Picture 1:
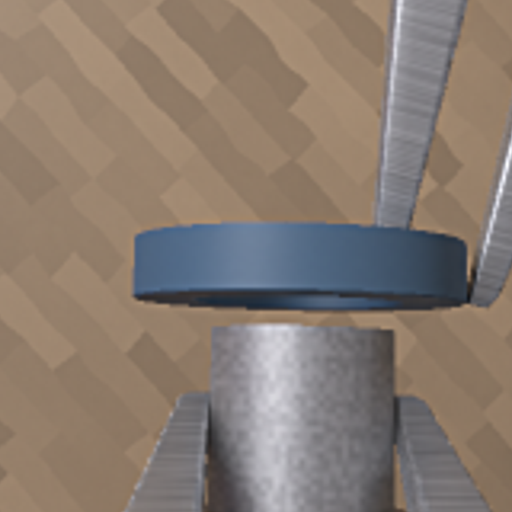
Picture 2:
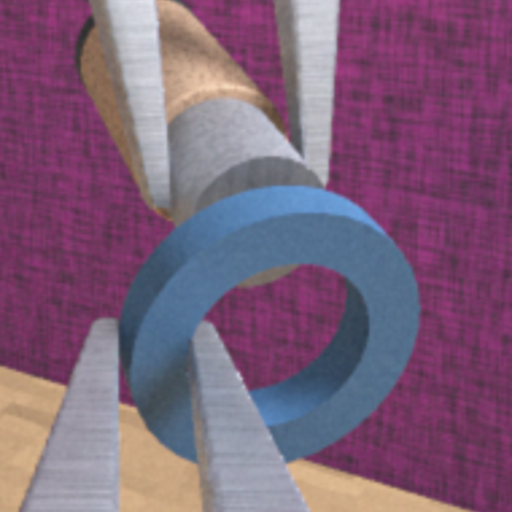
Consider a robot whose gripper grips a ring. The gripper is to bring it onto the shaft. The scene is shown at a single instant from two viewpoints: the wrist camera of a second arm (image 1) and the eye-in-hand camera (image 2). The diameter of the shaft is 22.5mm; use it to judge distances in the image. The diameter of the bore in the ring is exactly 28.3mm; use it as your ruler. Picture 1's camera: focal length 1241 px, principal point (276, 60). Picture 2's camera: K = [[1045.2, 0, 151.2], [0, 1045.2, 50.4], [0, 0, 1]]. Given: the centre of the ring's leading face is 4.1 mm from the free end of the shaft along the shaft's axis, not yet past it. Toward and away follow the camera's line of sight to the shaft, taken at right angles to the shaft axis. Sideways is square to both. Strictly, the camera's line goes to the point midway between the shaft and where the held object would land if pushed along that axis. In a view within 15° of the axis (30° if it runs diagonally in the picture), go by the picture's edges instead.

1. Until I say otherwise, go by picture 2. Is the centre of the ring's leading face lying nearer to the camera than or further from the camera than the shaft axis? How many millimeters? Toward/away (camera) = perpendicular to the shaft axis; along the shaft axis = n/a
Further, 11 mm
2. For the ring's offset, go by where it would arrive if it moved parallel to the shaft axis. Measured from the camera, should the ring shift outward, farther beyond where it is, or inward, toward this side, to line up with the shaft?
Inward
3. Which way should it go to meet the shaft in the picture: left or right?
Right
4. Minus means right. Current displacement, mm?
7 mm
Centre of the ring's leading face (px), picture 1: (298, 302)
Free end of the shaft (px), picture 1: (303, 329)
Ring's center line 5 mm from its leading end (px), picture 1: (299, 264)
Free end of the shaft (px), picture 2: (259, 223)
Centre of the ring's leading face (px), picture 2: (260, 314)
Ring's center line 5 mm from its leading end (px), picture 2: (272, 334)
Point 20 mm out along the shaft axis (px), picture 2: (313, 300)
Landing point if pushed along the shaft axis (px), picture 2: (250, 299)
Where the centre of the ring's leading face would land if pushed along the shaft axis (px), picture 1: (298, 333)
